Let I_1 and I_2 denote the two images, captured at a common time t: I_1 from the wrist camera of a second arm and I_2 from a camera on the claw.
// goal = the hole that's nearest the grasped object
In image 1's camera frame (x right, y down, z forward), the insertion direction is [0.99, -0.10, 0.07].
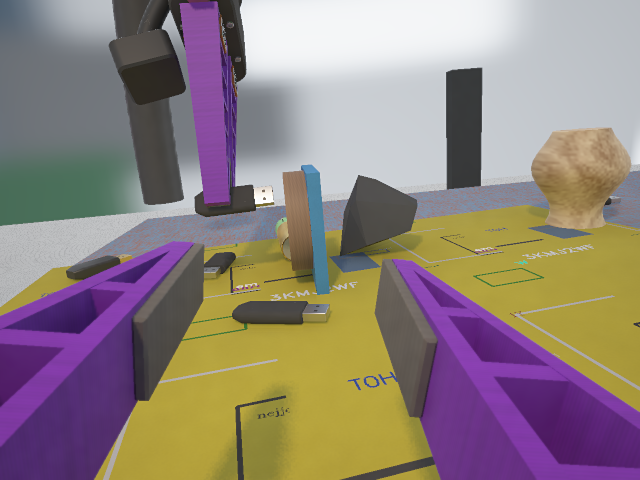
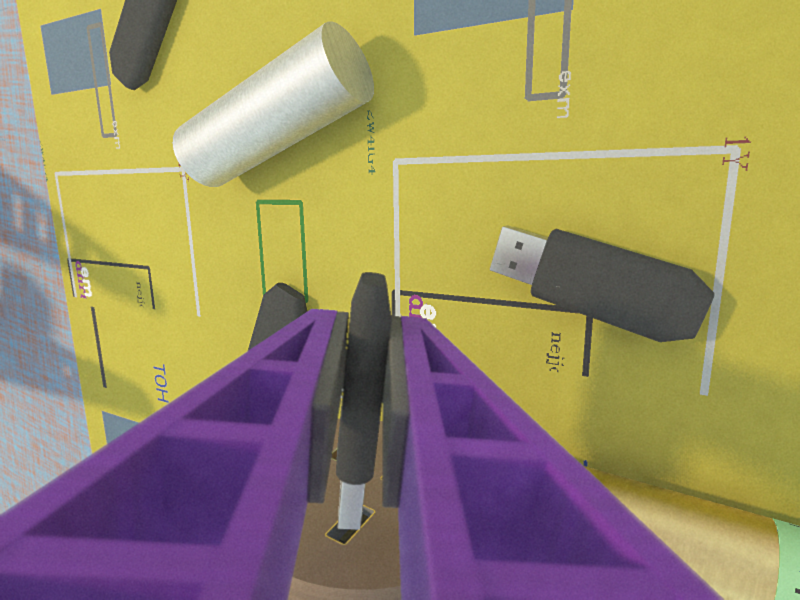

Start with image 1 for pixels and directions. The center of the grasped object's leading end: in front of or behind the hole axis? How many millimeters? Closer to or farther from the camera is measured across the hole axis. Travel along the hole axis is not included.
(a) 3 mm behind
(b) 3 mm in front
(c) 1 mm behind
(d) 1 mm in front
c
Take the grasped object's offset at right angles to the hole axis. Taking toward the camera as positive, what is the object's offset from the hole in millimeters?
-1 mm
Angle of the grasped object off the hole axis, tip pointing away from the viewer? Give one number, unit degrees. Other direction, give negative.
0
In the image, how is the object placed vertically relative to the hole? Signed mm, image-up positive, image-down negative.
+5 mm
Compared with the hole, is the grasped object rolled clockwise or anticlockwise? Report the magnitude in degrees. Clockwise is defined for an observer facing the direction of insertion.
anticlockwise, 33 degrees
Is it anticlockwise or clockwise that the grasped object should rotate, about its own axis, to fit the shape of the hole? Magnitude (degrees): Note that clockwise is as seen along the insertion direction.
clockwise, 33 degrees
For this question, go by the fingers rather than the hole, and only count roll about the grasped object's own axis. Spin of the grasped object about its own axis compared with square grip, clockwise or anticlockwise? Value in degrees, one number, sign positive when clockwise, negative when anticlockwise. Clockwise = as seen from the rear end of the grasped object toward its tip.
-3
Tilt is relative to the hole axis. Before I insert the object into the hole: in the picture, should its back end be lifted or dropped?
Lifted
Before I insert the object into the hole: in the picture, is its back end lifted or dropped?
Dropped
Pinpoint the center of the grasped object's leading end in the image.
[273, 195]
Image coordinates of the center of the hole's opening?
[285, 201]
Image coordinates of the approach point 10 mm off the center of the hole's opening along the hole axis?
[269, 202]
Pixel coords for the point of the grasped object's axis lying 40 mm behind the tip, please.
[210, 203]
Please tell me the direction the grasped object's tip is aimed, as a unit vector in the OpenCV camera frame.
[0.99, -0.13, 0.06]
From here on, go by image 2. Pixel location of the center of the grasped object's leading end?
[349, 509]
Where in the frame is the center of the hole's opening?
[351, 522]
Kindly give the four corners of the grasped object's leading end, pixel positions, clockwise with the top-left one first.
[339, 491], [359, 492], [360, 530], [337, 529]
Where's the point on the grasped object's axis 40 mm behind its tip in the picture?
[368, 328]
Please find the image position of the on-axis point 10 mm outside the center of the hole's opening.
[354, 484]
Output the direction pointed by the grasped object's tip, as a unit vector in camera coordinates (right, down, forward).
[-0.12, 0.96, 0.26]
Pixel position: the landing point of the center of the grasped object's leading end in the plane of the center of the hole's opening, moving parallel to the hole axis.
[346, 538]
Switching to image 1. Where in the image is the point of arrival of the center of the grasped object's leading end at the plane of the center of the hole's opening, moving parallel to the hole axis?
[284, 194]
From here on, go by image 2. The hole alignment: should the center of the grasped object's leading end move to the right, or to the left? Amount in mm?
right, 1 mm
